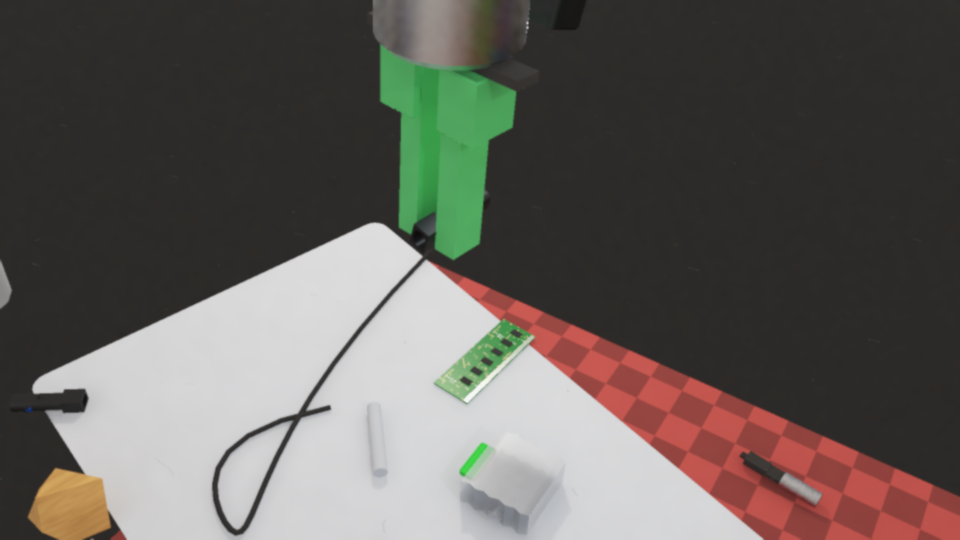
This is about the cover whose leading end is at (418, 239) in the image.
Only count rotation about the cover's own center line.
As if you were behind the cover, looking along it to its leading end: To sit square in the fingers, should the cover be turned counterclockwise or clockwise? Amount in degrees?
clockwise, 14 deg
